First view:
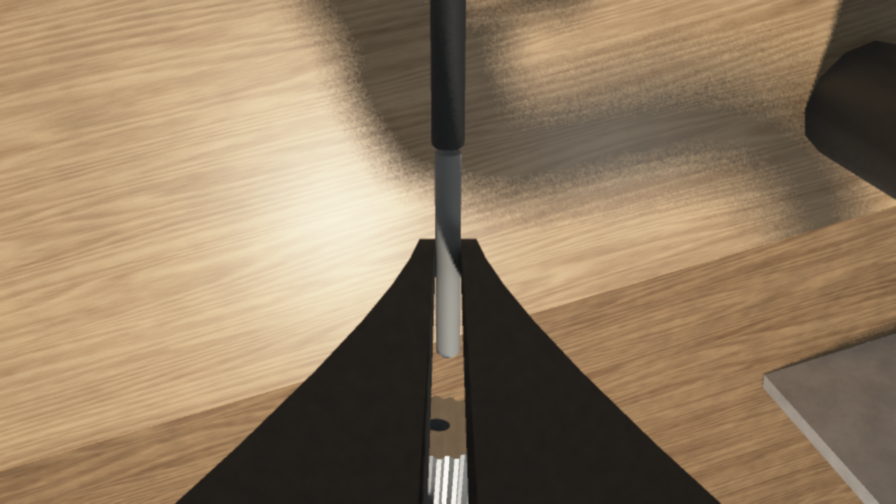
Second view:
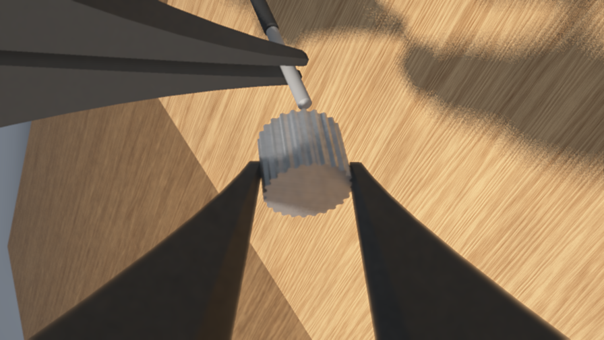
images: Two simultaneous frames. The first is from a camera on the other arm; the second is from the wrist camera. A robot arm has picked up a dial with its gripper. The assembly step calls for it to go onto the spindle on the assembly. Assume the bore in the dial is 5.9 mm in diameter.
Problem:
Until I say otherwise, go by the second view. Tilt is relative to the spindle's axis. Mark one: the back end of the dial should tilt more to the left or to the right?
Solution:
right
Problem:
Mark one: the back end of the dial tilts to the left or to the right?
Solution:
left
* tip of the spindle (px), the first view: [447, 354]
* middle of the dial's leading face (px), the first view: [437, 424]
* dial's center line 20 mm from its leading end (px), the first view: [432, 499]
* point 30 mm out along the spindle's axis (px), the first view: [447, 456]
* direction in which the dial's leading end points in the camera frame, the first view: [0.06, -0.96, -0.26]
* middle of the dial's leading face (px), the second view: [299, 139]
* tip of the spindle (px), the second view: [305, 106]
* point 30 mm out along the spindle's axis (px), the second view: [332, 165]
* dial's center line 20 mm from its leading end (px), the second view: [307, 184]
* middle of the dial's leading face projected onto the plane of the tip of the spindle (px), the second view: [287, 110]
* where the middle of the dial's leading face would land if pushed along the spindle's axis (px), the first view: [437, 370]
